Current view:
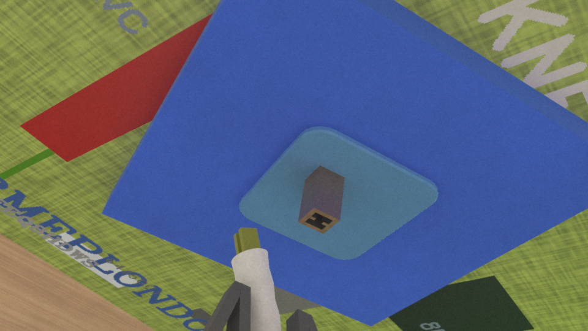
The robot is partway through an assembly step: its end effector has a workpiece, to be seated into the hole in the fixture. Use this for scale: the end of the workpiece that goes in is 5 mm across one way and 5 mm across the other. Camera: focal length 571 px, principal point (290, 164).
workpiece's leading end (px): (245, 231)
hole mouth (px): (318, 221)
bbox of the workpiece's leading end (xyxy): [234, 227, 256, 235]
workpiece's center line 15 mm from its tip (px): (253, 281)
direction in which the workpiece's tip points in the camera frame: [-0.19, -0.84, 0.51]
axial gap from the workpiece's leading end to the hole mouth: 3.8 mm
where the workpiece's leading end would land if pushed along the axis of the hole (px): (247, 220)
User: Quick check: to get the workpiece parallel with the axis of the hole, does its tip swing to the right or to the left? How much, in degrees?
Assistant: right, 20.4 degrees
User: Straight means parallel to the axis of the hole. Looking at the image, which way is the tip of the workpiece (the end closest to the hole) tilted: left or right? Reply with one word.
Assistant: left
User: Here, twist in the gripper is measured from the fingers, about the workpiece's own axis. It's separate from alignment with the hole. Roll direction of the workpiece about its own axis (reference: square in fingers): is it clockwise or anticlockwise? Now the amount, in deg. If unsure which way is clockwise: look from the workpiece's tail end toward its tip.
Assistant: anticlockwise, 5.9 degrees
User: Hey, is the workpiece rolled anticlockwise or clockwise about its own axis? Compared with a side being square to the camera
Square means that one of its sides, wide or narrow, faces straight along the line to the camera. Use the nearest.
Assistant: clockwise
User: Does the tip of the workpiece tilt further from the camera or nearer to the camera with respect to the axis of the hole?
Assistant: nearer
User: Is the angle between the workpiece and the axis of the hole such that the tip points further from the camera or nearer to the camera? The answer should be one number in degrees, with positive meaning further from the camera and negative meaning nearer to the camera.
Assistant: -8.3
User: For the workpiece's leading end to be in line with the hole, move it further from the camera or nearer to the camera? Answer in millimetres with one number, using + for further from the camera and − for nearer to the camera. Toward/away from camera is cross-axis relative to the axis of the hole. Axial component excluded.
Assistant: -6.2
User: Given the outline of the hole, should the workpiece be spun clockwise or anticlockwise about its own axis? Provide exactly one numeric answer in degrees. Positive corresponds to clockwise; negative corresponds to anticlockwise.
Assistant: 1.5
